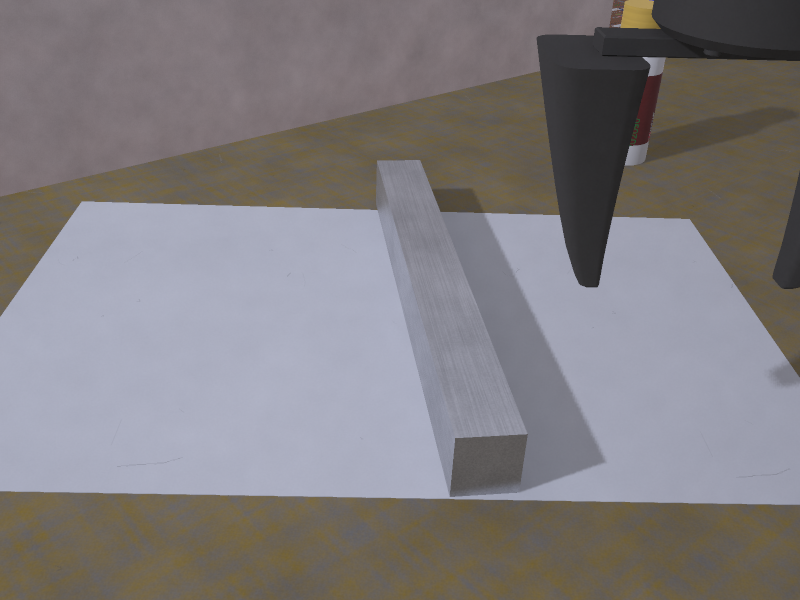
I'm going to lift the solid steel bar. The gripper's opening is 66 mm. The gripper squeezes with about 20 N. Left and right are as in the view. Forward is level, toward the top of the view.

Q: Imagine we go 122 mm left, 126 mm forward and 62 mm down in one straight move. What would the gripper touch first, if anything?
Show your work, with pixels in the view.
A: Path of the gripper's tip: (686, 282) to (356, 254)
Height above the table: 81 mm to 19 mm
After 159 mm, a finger hits the solid steel bar at (459, 260).
Answer: The solid steel bar
